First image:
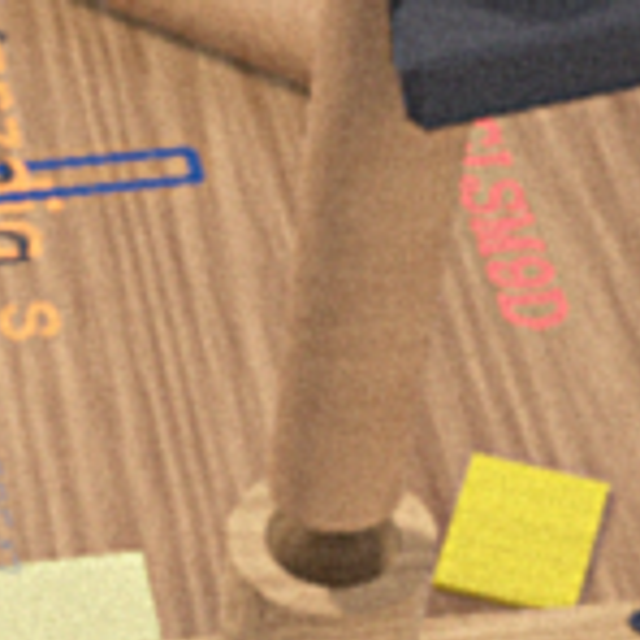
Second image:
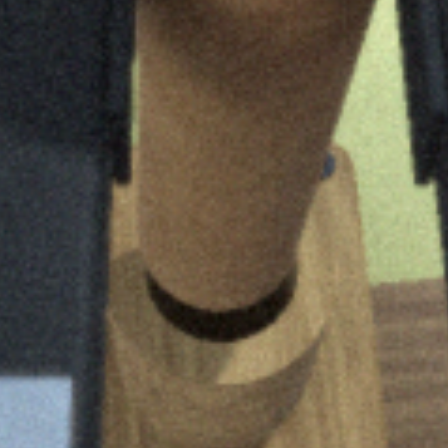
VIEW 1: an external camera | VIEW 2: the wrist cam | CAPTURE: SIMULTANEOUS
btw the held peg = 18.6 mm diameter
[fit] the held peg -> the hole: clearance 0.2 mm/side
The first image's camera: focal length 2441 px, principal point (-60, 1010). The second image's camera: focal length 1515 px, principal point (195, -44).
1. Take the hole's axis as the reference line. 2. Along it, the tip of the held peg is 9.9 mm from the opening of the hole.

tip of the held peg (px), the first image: (334, 488)
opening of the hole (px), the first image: (332, 537)
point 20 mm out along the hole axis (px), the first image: (350, 429)
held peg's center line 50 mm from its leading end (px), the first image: (382, 170)
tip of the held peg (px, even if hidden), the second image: (218, 233)
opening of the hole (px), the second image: (220, 264)
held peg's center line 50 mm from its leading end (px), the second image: (244, 61)
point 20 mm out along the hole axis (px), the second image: (224, 213)
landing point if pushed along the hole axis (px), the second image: (216, 257)
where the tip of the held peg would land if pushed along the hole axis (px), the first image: (326, 540)
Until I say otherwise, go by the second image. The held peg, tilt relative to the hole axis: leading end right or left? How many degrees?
left, 2°
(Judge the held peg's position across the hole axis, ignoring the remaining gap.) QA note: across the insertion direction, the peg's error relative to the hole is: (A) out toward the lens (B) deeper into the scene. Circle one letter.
B
